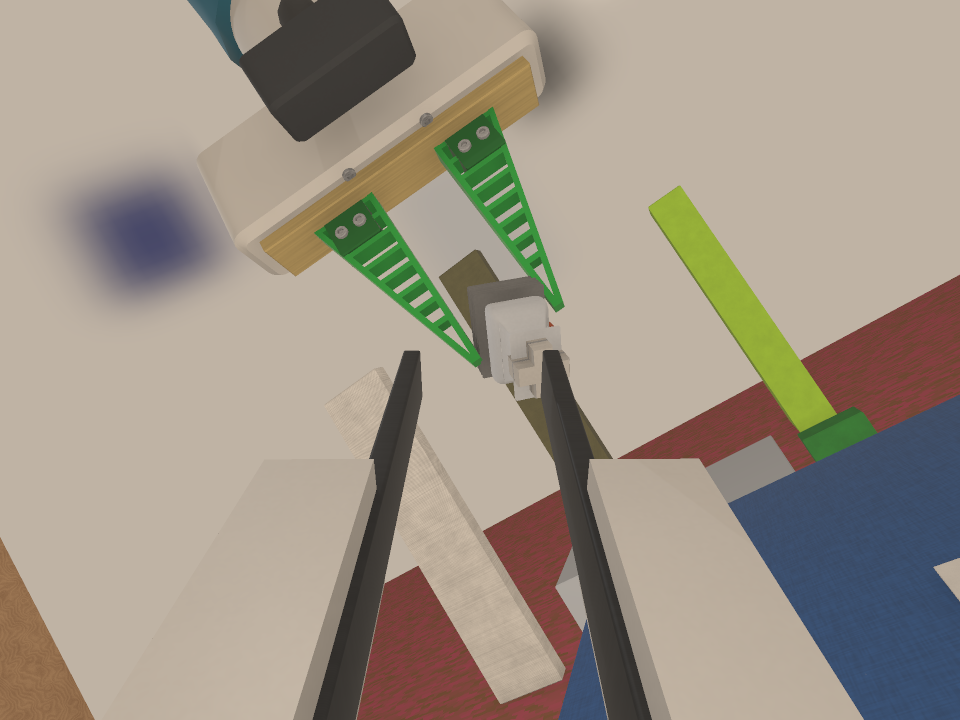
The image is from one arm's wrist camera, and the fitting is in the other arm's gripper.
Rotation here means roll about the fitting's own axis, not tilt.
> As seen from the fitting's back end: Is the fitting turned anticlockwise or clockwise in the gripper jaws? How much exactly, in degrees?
Anticlockwise, 26 degrees
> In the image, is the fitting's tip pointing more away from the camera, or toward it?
Toward
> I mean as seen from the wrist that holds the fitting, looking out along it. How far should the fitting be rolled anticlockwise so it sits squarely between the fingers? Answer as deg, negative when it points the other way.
-26
